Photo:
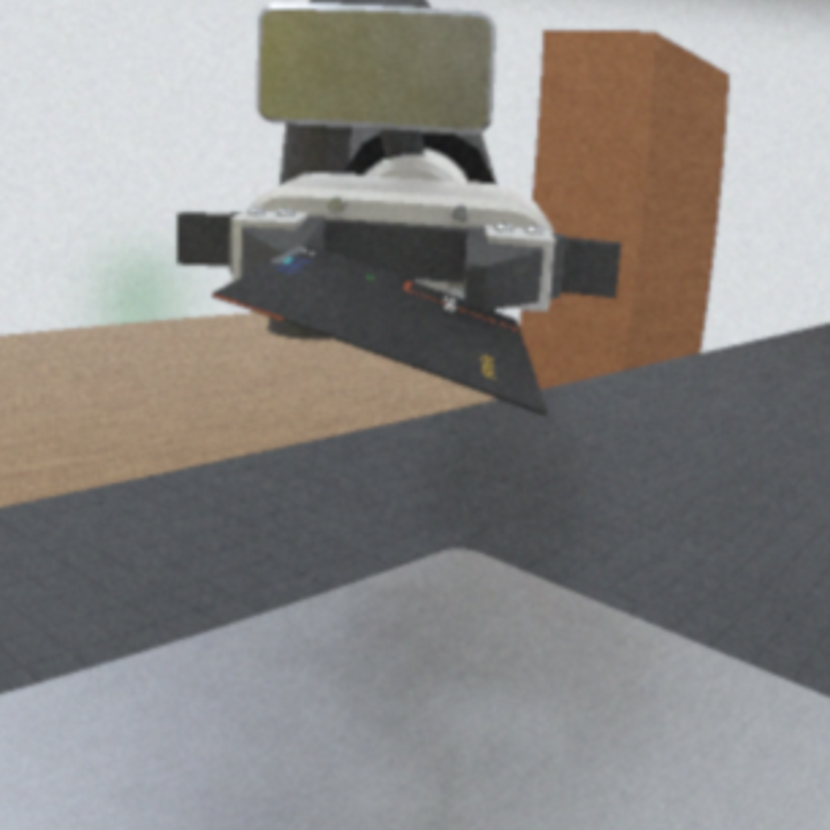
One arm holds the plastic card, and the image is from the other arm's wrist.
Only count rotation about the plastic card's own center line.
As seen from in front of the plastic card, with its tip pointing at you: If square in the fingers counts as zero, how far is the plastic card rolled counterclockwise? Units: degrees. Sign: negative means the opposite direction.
-15
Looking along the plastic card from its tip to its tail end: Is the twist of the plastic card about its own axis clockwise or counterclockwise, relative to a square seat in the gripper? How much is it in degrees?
Clockwise, 15°
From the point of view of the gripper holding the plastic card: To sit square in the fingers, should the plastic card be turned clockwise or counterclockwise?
Clockwise
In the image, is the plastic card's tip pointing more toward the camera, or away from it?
Toward
